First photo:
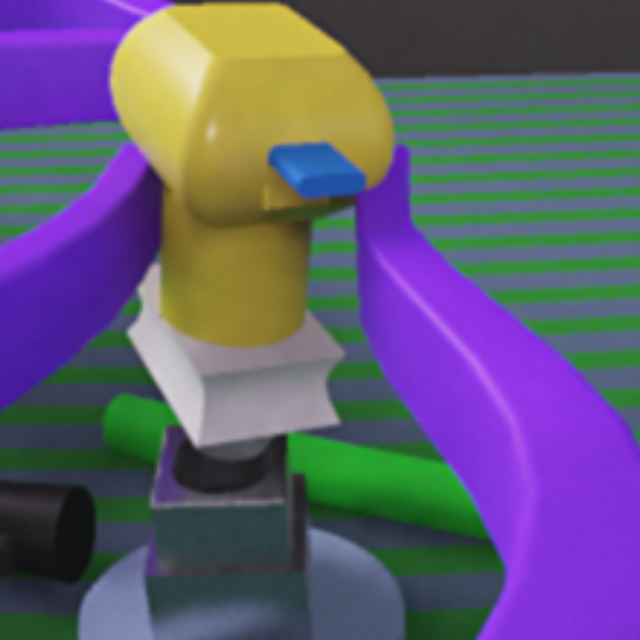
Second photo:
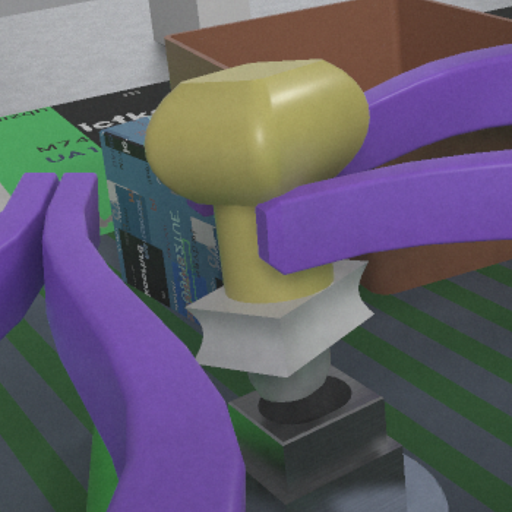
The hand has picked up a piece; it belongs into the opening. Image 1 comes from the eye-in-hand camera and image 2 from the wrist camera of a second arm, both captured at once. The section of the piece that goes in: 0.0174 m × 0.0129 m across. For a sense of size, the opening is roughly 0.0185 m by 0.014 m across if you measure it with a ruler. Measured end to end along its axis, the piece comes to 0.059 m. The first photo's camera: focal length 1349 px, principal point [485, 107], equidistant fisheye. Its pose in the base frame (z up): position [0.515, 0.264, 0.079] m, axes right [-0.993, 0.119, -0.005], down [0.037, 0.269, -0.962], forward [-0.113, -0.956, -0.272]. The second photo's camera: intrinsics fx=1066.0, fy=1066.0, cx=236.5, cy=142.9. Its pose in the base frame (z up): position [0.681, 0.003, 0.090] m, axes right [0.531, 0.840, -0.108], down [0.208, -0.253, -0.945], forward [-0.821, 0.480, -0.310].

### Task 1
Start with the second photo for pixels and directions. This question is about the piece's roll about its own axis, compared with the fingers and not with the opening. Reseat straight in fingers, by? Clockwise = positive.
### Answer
+30°
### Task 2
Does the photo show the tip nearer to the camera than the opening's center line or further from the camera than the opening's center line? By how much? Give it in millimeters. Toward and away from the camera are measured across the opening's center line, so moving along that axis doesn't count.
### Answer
0.5 mm nearer
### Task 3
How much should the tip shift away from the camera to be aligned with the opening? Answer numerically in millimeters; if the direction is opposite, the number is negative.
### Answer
0.5
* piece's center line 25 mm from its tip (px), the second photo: [276, 257]
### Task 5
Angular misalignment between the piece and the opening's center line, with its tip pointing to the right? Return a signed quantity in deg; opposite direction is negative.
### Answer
1
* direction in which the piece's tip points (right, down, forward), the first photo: [-0.13, 0.94, 0.31]
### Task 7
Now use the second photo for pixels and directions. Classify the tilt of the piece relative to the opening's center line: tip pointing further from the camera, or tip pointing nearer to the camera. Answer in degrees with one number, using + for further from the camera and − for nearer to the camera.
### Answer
-8
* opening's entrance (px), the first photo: [222, 460]
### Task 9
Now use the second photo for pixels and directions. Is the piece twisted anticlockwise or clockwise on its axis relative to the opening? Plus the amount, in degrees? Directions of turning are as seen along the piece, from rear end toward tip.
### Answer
23 degrees anticlockwise
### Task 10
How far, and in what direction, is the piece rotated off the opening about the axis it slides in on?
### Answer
23 degrees counterclockwise
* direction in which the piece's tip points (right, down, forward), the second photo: [0.13, 0.98, 0.17]
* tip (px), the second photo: [292, 386]
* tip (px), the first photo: [225, 433]
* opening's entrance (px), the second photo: [304, 398]
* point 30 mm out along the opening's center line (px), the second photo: [290, 252]
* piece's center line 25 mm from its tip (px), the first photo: [233, 276]
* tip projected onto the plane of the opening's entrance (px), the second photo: [294, 401]
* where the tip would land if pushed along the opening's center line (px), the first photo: [227, 452]
